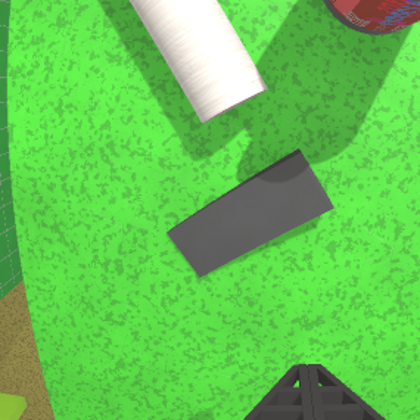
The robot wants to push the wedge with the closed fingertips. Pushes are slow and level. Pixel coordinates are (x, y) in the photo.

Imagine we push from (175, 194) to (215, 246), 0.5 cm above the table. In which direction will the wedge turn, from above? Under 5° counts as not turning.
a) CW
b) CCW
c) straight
b
